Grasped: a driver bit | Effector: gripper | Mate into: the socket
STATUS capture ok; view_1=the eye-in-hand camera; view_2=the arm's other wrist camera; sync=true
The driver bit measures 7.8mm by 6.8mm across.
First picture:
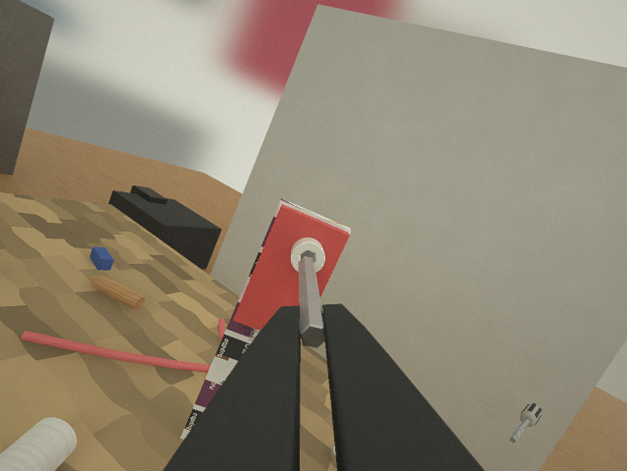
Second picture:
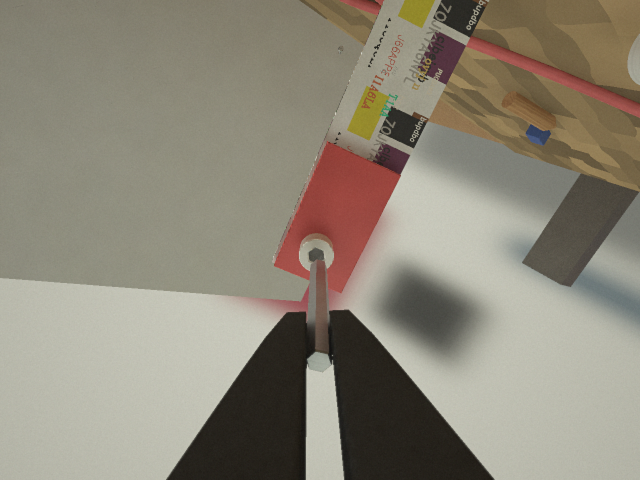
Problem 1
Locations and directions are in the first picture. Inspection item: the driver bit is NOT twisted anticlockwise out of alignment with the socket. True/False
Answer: False

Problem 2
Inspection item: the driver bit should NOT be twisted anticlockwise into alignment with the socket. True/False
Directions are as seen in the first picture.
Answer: True

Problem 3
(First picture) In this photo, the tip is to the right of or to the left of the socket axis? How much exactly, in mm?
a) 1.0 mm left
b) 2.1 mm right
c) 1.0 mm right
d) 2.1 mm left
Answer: a

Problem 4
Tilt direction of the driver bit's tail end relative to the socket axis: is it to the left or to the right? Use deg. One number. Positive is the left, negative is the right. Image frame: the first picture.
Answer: 0

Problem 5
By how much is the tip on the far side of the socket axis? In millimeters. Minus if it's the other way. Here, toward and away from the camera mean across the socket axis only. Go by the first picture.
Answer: -1.0

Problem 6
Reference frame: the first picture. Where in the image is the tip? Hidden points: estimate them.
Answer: (306, 263)

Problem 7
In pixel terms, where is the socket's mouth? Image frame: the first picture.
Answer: (308, 258)

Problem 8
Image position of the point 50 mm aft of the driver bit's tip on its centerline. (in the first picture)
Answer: (310, 307)

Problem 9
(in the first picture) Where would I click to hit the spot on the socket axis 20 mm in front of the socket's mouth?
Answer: (309, 271)

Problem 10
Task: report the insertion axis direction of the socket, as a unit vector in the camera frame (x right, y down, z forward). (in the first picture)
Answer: [-0.04, -0.21, 0.98]

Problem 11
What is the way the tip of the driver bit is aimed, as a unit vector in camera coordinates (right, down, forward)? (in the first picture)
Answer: [-0.04, -0.21, 0.98]

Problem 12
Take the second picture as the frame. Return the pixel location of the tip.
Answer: (318, 266)

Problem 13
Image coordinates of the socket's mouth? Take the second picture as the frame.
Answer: (316, 256)

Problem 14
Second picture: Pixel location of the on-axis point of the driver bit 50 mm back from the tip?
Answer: (318, 324)

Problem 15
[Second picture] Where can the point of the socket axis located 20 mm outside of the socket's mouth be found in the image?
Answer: (316, 272)

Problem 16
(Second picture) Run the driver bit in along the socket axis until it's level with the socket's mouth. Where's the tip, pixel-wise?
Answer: (318, 257)

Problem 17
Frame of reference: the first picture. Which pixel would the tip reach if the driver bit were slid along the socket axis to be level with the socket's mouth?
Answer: (305, 257)
